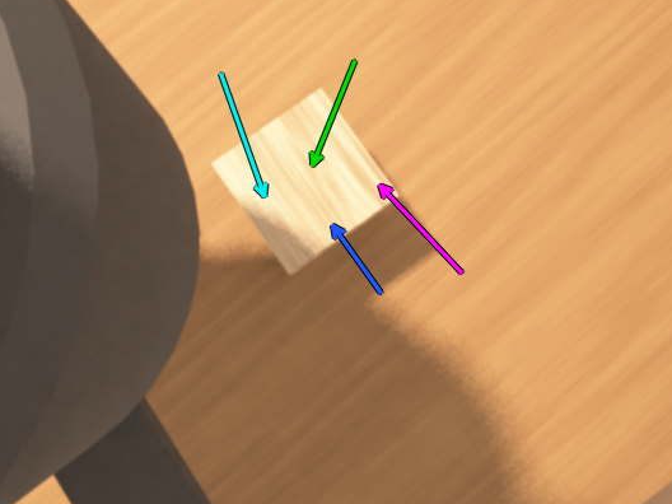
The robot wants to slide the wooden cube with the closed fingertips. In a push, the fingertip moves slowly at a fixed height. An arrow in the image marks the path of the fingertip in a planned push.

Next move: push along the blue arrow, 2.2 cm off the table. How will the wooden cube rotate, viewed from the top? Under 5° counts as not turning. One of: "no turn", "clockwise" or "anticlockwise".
no turn
